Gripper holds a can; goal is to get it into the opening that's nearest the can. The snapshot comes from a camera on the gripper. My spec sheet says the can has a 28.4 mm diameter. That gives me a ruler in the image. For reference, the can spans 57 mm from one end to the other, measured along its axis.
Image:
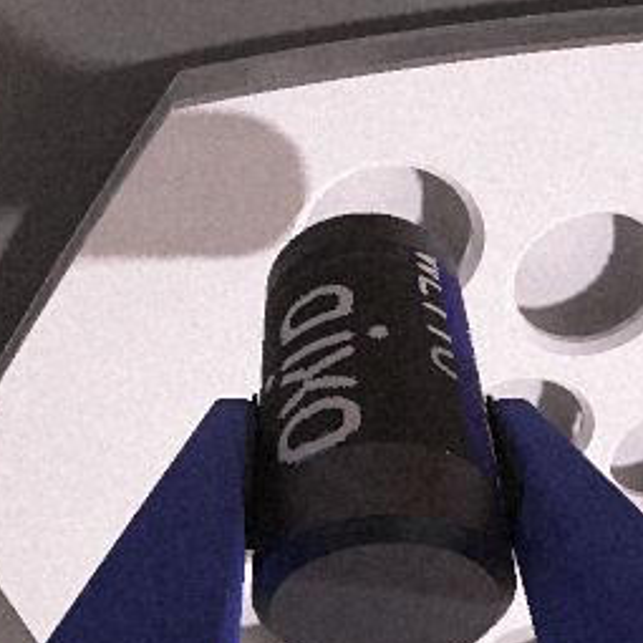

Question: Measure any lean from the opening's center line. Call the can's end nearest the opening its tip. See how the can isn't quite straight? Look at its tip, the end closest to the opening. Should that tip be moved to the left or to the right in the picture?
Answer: Left
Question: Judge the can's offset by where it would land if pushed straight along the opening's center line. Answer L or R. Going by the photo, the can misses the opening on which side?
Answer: L
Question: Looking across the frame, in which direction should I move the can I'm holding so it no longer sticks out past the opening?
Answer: To the right.
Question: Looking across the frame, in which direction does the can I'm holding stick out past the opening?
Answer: To the left.
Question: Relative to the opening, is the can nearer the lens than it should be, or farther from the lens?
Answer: Nearer
